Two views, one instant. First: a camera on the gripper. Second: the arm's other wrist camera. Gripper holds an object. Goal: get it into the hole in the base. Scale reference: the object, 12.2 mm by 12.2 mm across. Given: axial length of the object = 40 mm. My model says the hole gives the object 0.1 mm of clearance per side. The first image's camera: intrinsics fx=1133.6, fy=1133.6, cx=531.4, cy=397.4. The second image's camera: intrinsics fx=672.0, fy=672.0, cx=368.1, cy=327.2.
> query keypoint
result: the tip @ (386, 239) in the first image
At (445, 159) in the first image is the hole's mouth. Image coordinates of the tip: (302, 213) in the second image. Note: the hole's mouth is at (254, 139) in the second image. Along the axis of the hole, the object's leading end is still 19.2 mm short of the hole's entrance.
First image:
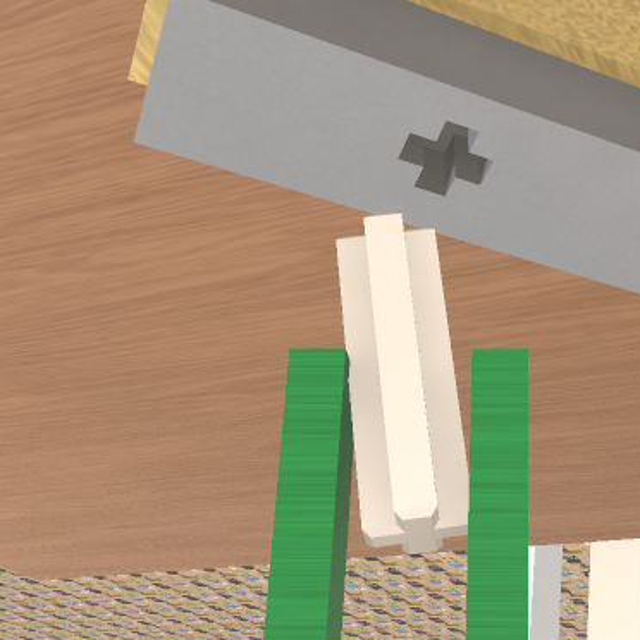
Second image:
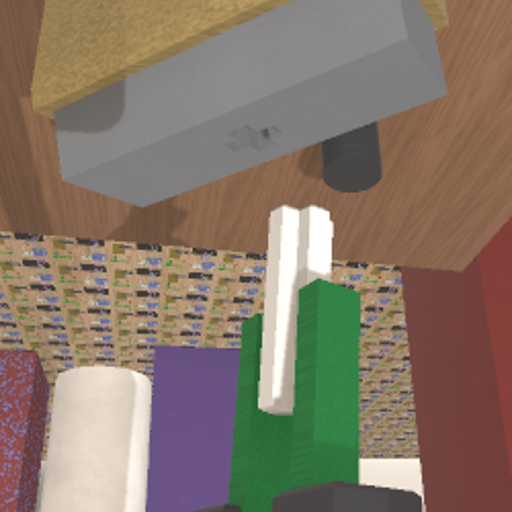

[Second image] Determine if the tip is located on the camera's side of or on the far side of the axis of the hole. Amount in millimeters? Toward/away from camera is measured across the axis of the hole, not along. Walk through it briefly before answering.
The second image: tip at (302, 213), hole at (254, 139)
The first image: tip at (386, 239), hole at (445, 159)
Let g be the gap along the axis, d the offset away from the second image's camera, and s the offset to the right in the second image
s ≈ 7.2 mm
In the second image it looks 15.5 mm out along the axis: 0.9 g + 0.43 d - 0.01 s = 15.5
In the first image it looks 9.9 mm out along the axis: 0.63 g - 0.5 d - 0.59 s = 9.9
Solving: g = 19.2 mm, d = -4.1 mm
Answer: Camera's side, 4.1 mm
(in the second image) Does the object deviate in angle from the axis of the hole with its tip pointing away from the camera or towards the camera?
Away
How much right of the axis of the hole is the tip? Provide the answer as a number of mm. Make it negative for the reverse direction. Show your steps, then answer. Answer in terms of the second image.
Tip at (302, 213), hole at (254, 139)
Gap along the axis ≈ 19.2 mm
Pushed straight in, it lands at (286, 125)
Its miss has a component of 34.5 px right
Scale that way ≈ 4.82 px/mm
Offset = 34.5 / 4.82 = 7.2 mm
Answer: 7.2
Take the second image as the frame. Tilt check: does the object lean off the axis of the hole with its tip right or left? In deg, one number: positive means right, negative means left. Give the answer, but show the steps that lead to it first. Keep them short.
Tip at (302, 213)
30 mm back along its center line: (294, 360)
If it were straight, that would be at (327, 359)
The difference has a component of 32.8 px left
At about 5.18 px/mm, that's 32.8 / 5.18 = 6.3 mm
Its tail end leans asin(6.3 / 30) = 12° that way, so its tip points right
Answer: 12
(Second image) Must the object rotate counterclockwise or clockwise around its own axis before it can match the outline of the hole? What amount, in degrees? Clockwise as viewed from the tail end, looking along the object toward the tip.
Clockwise, 25°
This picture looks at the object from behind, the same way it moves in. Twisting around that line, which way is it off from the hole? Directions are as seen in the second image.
Counterclockwise.
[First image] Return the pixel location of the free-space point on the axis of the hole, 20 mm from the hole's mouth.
(447, 260)
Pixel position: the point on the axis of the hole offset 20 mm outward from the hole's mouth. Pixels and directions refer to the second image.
(269, 229)
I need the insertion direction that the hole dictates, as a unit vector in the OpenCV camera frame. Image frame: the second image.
[-0.18, -0.97, 0.15]
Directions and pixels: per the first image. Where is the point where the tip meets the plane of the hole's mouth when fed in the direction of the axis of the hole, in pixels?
(389, 143)
